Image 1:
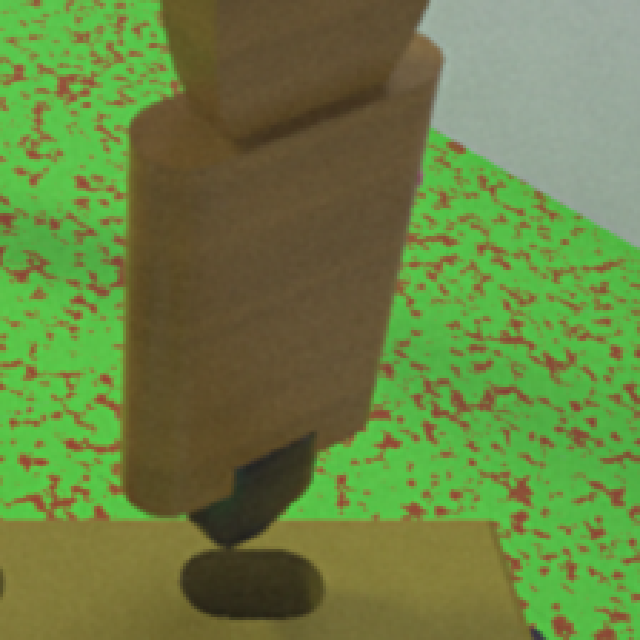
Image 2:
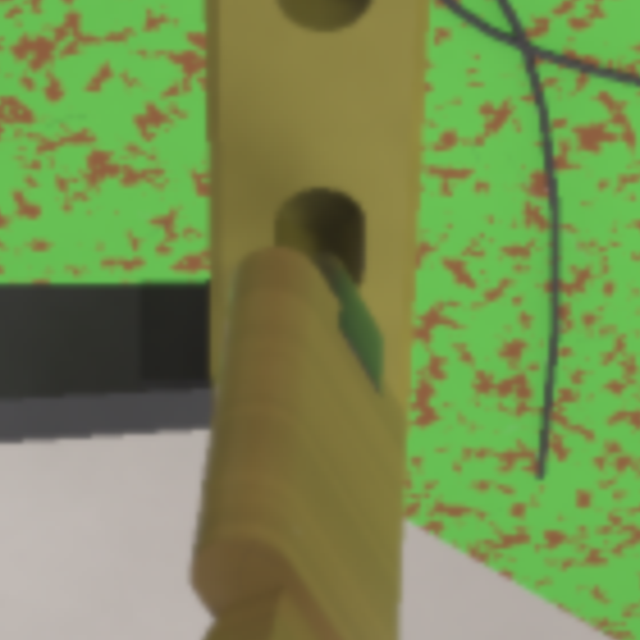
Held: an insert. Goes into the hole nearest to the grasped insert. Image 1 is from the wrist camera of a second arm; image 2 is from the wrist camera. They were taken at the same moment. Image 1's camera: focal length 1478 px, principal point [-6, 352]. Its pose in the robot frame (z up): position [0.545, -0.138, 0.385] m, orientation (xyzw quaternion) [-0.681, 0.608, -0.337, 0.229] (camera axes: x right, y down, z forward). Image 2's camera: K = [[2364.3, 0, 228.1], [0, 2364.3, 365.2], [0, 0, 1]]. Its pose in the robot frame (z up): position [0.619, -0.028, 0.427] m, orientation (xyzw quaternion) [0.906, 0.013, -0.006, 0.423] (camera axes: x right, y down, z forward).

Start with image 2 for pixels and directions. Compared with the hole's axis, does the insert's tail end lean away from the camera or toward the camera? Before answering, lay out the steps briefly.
Tip at [328, 276]
30 mm back along its center line: [307, 513]
If it were straight, that would be at [333, 528]
The difference has a component of 14.4 px toward the camera
At about 10.06 px/mm, that's 14.4 / 10.06 = 1.4 mm
Its tail end leans asin(1.4 / 30) = 3° that way, so its tip points away from the camera
Answer: Toward

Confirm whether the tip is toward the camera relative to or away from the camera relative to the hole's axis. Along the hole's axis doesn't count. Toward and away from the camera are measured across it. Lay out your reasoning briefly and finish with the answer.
Image 2: tip at [328, 276], hole at [320, 248]
Image 1: tip at [236, 528], hole at [252, 583]
Let g be the gap along the axis, d the offset away from image 2's camera, and s the offset to the right in image 2
s ≈ 0.6 mm
In image 2 it looks 2.4 mm out along the axis: 0.6 g + 0.8 d = 2.4
In image 1 it looks -2.1 mm across the axis (right is positive): 0.96 d - 0.3 s = -2.1
Solving: g = 6.7 mm, d = -2.0 mm
Answer: Toward

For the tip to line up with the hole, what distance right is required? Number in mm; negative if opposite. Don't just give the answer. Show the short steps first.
Tip at [328, 276], hole at [320, 248]
Gap along the axis ≈ 6.6 mm
Pushed straight in, it lands at [327, 229]
Its miss has a component of 7.6 px right
Scale that way ≈ 11.81 px/mm
Offset = 7.6 / 11.81 = 0.6 mm
Answer: -0.6

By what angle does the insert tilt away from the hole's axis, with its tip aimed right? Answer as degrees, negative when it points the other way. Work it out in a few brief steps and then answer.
Tip at [328, 276]
30 mm back along its center line: [307, 513]
If it were straight, that would be at [333, 528]
The difference has a component of 25.8 px left
At about 13.82 px/mm, that's 25.8 / 13.82 = 1.9 mm
Its tail end leans asin(1.9 / 30) = 4° that way, so its tip points right
Answer: 4

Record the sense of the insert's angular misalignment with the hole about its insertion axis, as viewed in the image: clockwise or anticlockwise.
anticlockwise
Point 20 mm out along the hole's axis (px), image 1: [282, 420]
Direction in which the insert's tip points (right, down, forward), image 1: [0.05, 0.69, 0.72]
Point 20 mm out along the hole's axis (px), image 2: [322, 400]
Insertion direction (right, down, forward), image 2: [0.02, -0.64, 0.77]
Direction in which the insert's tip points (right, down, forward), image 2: [0.08, -0.60, 0.80]
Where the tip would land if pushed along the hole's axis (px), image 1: [228, 577]

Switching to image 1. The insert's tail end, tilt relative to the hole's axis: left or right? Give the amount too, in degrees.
2° left

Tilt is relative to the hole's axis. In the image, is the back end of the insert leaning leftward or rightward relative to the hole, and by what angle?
Leftward, 2°
